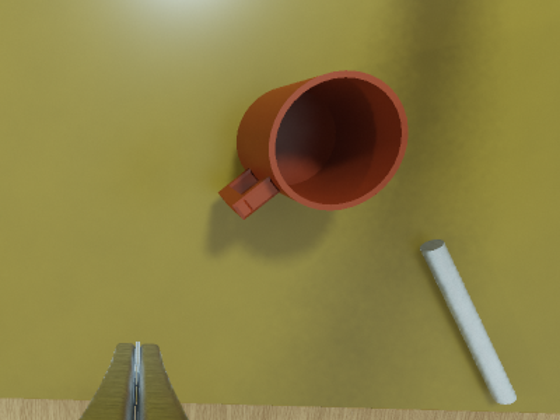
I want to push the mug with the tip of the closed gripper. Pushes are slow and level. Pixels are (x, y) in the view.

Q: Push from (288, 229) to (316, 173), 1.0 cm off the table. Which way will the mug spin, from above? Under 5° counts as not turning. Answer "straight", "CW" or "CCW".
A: CCW
